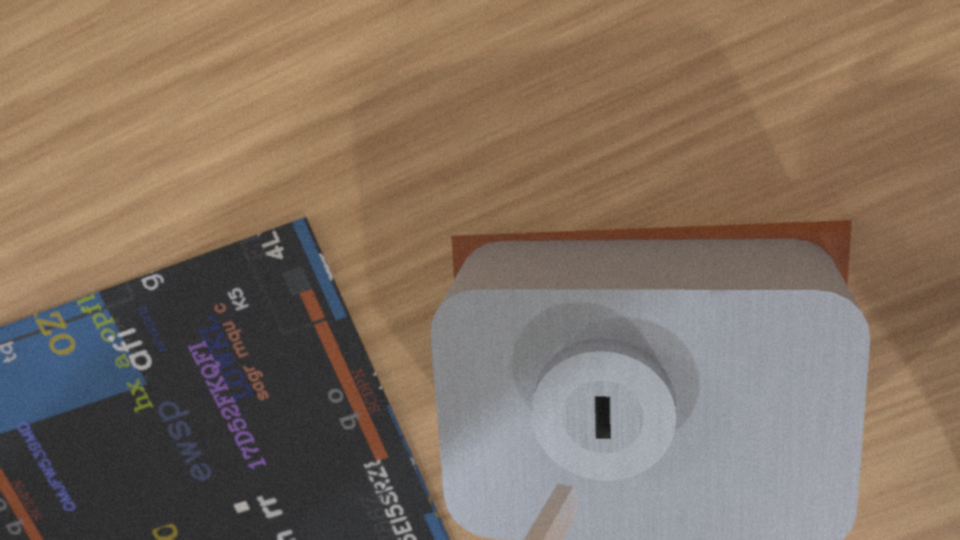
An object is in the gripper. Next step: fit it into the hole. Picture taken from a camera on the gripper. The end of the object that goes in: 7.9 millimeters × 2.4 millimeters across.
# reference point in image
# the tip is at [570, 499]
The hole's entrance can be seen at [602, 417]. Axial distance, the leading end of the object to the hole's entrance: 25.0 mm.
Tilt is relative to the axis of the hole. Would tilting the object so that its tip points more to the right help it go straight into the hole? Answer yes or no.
no

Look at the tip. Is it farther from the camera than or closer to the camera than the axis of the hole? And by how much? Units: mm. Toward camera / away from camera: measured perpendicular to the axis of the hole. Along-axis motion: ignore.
1.0 mm farther

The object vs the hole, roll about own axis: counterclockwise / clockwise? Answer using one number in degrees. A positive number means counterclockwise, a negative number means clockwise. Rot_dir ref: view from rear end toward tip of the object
-3
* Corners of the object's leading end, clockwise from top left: [562, 490], [578, 493], [577, 508], [562, 504]
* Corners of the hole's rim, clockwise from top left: [594, 395], [610, 396], [611, 439], [595, 438]
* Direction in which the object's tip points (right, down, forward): [0.35, -0.26, 0.90]
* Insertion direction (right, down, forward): [0.17, -0.33, 0.93]
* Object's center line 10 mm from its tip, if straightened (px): [564, 539]
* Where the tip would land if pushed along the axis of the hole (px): [581, 419]
